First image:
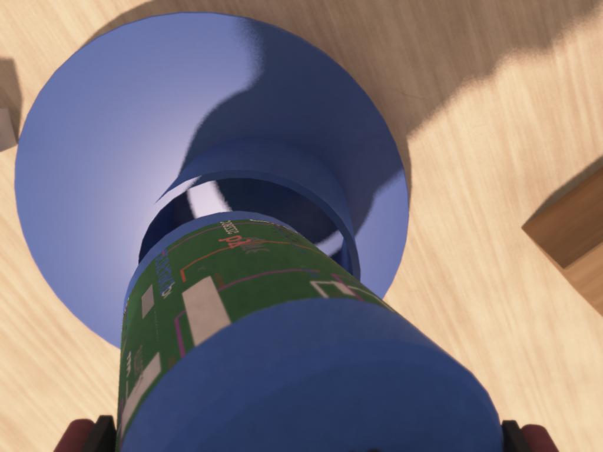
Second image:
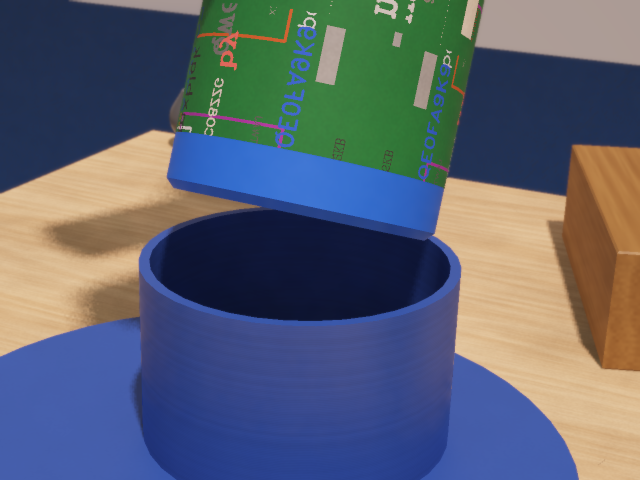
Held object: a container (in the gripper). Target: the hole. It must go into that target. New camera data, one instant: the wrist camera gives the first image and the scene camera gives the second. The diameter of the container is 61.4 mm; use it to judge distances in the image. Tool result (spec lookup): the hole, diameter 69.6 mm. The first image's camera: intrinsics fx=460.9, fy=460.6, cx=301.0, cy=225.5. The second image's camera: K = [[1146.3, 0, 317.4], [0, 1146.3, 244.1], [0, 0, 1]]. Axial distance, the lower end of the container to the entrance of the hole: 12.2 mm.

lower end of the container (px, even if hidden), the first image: (231, 308)
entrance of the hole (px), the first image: (245, 280)
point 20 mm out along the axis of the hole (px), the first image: (236, 315)
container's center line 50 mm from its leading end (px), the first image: (278, 409)
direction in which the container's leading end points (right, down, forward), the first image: [-0.33, -0.25, 0.91]
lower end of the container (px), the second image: (299, 214)
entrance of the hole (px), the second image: (300, 258)
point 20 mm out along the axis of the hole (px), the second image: (302, 176)
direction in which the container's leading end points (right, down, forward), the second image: [-0.21, 0.98, 0.02]
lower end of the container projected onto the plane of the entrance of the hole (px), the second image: (297, 264)
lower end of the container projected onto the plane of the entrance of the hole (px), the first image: (237, 287)
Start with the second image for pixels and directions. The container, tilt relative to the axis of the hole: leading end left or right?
left
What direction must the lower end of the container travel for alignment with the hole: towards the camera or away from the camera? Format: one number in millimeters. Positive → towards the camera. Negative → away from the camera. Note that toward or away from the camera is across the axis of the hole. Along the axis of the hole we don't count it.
-4
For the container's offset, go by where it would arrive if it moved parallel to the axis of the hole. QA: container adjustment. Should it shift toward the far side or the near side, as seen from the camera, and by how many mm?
Far side, 4 mm
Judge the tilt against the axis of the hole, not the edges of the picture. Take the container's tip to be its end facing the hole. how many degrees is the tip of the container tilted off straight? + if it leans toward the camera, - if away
+19°
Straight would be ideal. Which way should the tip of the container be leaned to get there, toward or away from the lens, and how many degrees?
Away from the lens, 19°
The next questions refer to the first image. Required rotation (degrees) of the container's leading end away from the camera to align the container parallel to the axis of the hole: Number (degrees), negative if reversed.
-14
